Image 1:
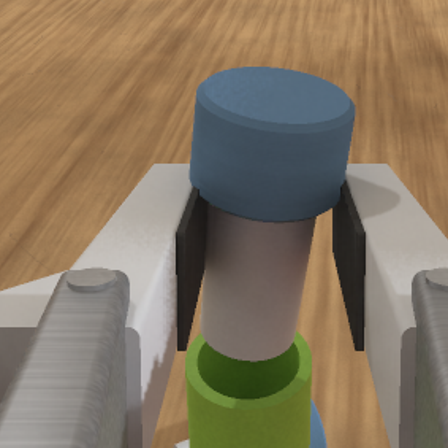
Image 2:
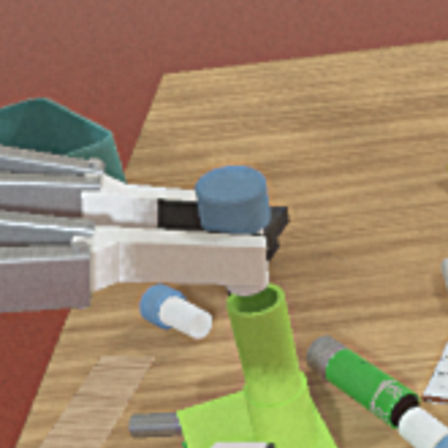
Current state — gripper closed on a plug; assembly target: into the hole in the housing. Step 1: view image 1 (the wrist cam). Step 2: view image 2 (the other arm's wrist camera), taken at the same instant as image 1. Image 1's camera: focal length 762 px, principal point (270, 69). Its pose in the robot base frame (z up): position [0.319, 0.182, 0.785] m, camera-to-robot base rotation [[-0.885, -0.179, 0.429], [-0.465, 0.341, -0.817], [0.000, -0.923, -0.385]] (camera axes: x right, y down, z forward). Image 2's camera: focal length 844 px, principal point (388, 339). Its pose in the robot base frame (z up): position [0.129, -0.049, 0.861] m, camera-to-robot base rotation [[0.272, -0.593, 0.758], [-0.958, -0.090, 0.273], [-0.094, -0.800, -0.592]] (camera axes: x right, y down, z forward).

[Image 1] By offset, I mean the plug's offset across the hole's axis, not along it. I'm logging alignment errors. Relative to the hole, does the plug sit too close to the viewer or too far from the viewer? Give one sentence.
It sits too close to the viewer.

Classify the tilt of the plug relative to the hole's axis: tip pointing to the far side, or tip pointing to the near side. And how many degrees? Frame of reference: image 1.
2° to the near side

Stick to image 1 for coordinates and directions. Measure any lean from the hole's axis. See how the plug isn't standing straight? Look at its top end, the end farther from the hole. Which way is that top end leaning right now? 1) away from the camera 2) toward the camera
1
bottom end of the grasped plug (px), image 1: (247, 327)
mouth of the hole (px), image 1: (248, 359)
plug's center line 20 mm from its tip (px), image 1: (260, 226)
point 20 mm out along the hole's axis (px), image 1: (247, 266)
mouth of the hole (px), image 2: (255, 299)
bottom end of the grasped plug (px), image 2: (247, 281)
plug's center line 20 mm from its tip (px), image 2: (239, 238)
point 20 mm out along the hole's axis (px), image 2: (245, 254)
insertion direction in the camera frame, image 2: [0.09, 0.80, 0.59]
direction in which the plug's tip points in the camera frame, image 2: [0.02, 0.74, 0.67]
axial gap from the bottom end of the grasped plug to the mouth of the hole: 8.4 mm
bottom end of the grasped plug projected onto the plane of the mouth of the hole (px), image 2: (251, 300)
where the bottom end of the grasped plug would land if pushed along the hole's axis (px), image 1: (248, 365)
